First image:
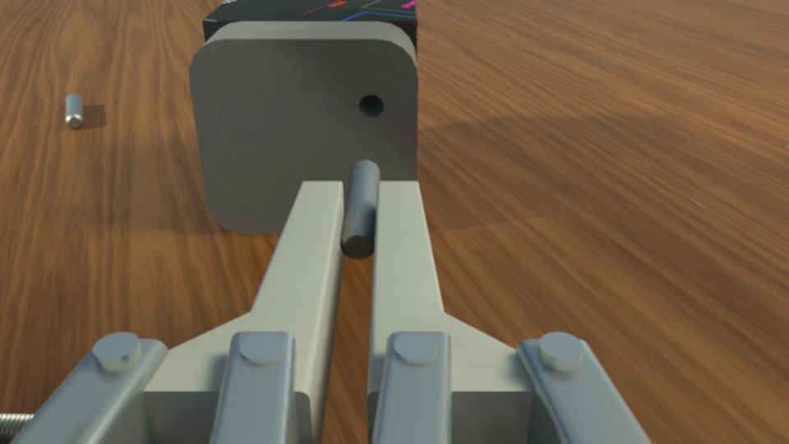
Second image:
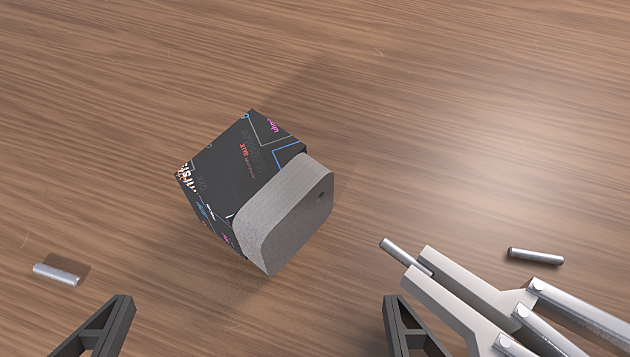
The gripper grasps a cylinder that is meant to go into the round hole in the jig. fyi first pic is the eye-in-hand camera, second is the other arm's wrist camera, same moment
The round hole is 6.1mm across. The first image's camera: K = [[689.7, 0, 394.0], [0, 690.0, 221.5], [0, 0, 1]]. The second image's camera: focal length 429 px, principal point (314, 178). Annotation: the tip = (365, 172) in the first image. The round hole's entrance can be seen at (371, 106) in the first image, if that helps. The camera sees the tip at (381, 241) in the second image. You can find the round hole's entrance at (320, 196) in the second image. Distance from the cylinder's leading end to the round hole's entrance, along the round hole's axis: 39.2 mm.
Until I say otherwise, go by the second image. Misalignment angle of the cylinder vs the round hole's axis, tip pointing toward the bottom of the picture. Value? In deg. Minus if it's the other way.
0
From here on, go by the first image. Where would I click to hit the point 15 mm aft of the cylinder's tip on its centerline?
(361, 207)
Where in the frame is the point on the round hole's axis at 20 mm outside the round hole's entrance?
(368, 136)
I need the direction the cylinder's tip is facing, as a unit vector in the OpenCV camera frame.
[0.00, -0.47, 0.88]
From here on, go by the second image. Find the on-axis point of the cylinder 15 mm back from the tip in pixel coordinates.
(407, 260)
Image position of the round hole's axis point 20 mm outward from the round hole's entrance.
(350, 218)
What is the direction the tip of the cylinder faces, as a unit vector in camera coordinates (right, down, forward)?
[-0.76, -0.54, 0.35]
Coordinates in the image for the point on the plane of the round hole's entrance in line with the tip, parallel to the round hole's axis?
(320, 196)
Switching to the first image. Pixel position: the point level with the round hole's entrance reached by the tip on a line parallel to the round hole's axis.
(371, 107)
